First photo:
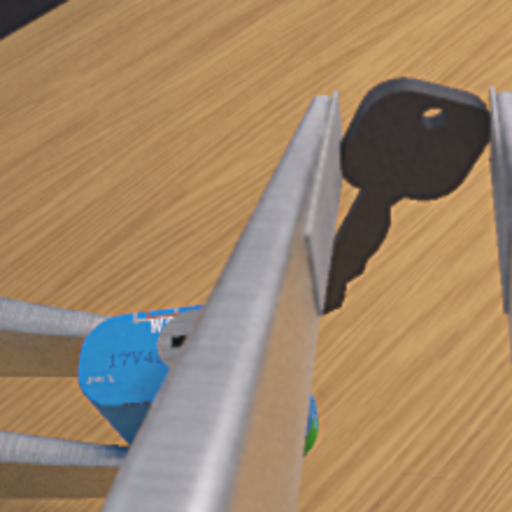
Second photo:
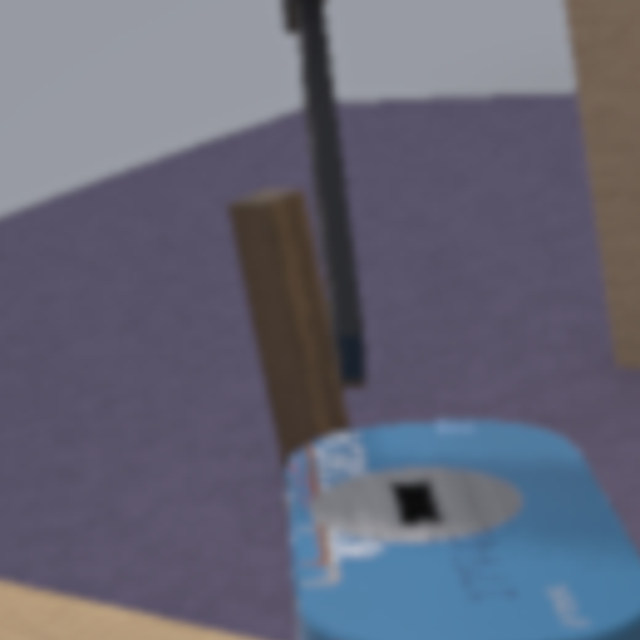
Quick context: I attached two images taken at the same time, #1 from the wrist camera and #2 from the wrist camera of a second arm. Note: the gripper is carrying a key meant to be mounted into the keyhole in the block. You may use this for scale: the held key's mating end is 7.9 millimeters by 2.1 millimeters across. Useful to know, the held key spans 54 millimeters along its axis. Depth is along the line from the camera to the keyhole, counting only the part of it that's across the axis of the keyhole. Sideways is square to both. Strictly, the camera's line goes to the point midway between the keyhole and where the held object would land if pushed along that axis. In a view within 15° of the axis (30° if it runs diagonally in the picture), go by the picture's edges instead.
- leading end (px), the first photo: (319, 309)
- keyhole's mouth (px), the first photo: (191, 340)
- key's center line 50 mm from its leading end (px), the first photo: (432, 112)
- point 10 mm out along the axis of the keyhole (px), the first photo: (175, 311)
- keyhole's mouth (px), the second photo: (415, 503)
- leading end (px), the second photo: (353, 385)
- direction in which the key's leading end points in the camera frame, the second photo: [0.14, 0.99, -0.04]
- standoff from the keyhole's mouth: 1 mm
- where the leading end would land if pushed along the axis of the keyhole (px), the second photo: (353, 398)
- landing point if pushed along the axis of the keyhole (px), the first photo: (320, 312)
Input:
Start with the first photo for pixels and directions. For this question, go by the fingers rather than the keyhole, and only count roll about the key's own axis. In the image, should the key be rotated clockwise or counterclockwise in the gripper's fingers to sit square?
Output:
clockwise
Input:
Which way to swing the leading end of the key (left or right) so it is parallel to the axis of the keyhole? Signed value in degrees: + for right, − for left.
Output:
+29.1
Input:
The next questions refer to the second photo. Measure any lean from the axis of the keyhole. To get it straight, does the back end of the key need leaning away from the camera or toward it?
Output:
Toward the camera
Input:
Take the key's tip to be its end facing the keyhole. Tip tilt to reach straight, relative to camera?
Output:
30.0° away from the camera.
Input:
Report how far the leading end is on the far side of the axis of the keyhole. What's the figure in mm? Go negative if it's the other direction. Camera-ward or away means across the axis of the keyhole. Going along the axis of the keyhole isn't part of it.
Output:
+25
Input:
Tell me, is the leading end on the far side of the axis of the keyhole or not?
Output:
yes
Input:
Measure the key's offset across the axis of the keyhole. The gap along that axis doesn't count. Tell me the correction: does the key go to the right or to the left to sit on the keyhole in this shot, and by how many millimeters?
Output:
To the right, 4 millimeters
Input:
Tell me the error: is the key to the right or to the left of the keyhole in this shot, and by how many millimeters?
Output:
To the left, 4 millimeters
